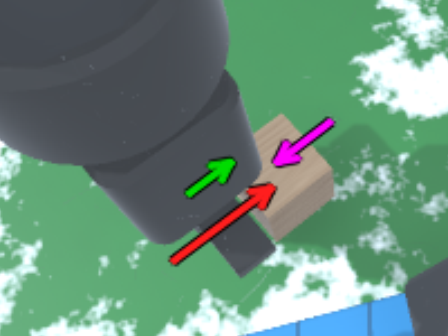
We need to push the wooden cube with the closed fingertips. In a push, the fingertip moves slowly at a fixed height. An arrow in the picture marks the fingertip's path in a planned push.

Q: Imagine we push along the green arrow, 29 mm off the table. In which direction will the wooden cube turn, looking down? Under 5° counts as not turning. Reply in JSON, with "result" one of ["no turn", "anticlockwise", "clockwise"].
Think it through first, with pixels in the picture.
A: The push goes from (189, 193) to (230, 162).
In the picture, it goes mostly right.
The center of mass is at (279, 179). Projected to the push's height, it's at (276, 168).
The push's line passes above the center of mass.
Pushing right, above the center of mass, turns it clockwise.
Answer: {"result": "clockwise"}
